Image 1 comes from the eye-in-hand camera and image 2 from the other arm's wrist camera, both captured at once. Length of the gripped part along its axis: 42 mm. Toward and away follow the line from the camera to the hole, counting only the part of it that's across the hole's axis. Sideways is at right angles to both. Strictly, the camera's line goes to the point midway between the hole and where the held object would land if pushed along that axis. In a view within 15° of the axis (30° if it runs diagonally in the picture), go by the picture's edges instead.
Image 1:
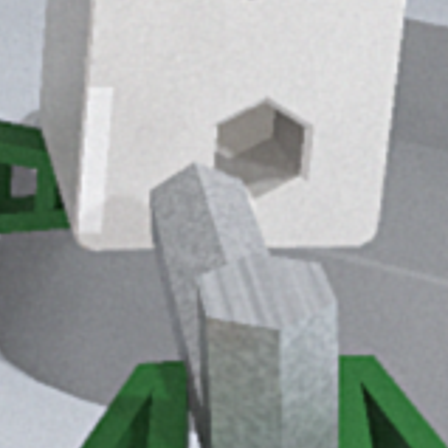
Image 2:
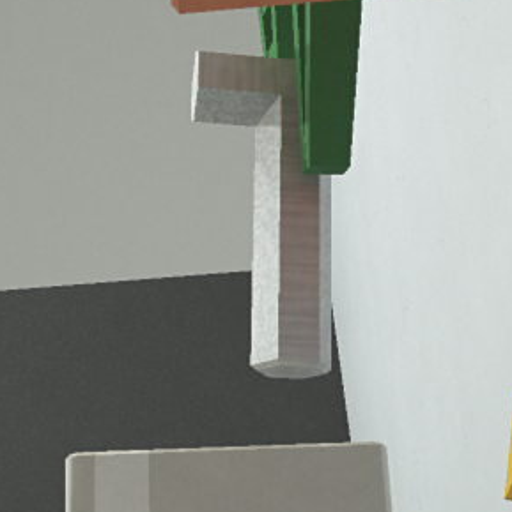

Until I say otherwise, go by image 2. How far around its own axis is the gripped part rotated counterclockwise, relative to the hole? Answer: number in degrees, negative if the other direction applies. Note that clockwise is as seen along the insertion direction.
+8
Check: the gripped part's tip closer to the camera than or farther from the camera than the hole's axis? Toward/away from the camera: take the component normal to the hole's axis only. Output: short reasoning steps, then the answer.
Image 2: tip at [291, 372], hole at [283, 471]
Image 1: tip at [195, 207], hole at [260, 153]
Let g be the gap along the axis, d the offset away from image 2's camera, and s the offset to the right in image 2
s ≈ 1.6 mm
In image 2 it looks 12.0 mm out along the axis: 0.99 g - 0.16 d = 12.0
In image 1 it looks -7.7 mm across the axis (right is positive): 0.76 d - 0.65 s = -7.7
Solving: g = 10.7 mm, d = -8.8 mm
Answer: closer
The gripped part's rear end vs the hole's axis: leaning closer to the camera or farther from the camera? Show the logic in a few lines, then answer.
Tip at [291, 372]
30 mm back along its center line: [293, 144]
If it were straight, that would be at [278, 151]
The difference has a component of 6.7 px closer to the camera
At about 3.83 px/mm, that's 6.7 / 3.83 = 1.7 mm
Its rear end leans asin(1.7 / 30) = 3° that way, so its tip points farther from the camera
Answer: closer
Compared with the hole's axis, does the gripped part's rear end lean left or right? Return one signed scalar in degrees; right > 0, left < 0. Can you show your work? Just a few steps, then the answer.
Tip at [291, 372]
30 mm back along its center line: [293, 144]
If it were straight, that would be at [278, 151]
The difference has a component of 15.5 px right
At about 7.77 px/mm, that's 15.5 / 7.77 = 2.0 mm
Its rear end leans asin(2.0 / 30) = 4° that way, so its tip points left
Answer: +4
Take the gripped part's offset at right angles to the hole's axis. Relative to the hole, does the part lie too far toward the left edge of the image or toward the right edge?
It lies too far toward the right edge.
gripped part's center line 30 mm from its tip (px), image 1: [252, 395]
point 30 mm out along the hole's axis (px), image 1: [351, 290]
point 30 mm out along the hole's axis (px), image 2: [271, 253]
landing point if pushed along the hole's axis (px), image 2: [296, 459]
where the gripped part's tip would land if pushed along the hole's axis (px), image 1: [173, 163]
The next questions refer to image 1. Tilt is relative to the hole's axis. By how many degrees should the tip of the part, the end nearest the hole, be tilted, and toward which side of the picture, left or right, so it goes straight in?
5° to the left
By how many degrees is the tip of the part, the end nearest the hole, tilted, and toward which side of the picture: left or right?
5° to the right
